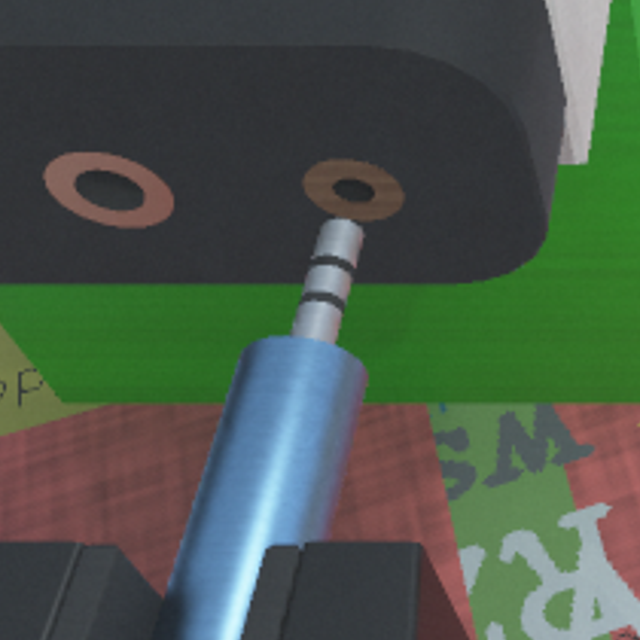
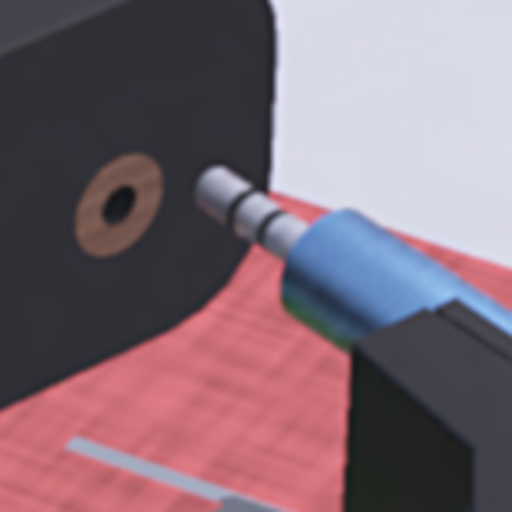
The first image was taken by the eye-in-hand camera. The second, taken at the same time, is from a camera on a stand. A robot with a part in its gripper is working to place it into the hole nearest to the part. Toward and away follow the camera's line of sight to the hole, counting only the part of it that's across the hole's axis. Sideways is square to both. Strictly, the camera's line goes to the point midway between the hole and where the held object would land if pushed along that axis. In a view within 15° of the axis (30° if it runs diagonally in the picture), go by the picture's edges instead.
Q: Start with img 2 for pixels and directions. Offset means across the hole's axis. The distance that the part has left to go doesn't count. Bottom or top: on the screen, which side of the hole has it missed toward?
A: top
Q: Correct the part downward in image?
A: Yes
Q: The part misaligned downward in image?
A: No
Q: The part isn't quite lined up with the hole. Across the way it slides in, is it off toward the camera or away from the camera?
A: toward
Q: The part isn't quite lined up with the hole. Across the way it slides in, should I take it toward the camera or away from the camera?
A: away
